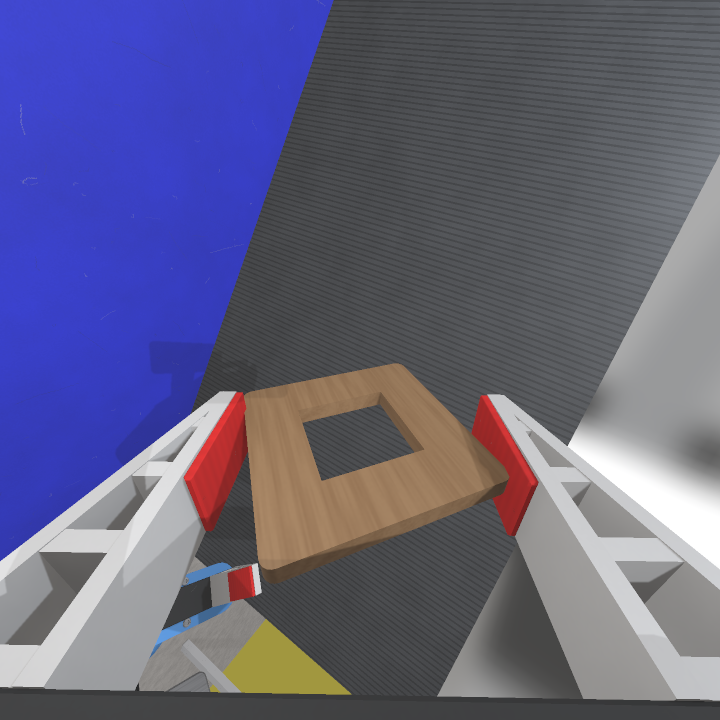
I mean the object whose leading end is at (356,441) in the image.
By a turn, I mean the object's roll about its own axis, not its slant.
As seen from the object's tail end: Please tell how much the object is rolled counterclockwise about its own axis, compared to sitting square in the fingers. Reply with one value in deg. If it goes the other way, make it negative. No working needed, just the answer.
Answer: +22
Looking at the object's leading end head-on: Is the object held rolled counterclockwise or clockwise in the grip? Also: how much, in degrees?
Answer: Clockwise, 22°
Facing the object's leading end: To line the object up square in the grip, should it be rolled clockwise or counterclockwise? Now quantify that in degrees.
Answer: Counterclockwise, 22°
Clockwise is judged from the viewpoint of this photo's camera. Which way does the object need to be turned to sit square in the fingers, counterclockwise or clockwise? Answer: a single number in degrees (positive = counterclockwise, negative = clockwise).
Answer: -22
